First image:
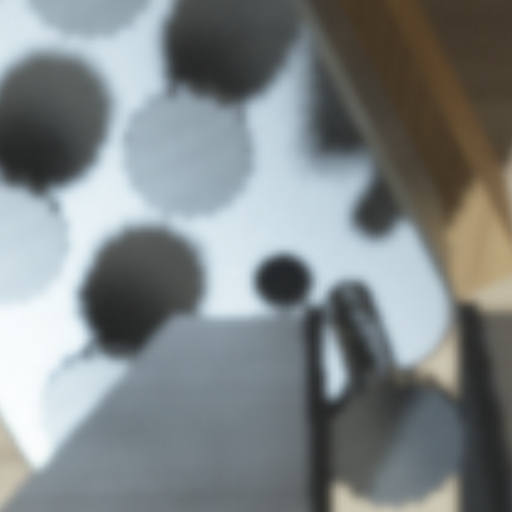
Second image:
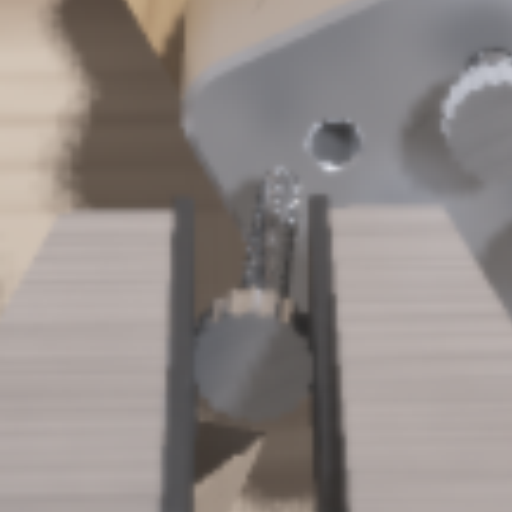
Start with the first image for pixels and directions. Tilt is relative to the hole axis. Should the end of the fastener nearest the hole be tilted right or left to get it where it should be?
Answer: right

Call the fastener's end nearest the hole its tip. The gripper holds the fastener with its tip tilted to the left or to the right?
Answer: The tip is tilted to the left.

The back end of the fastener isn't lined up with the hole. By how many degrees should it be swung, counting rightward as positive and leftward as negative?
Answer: -6.0°

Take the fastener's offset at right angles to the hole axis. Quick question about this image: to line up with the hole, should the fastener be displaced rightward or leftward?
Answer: It should be displaced leftward.
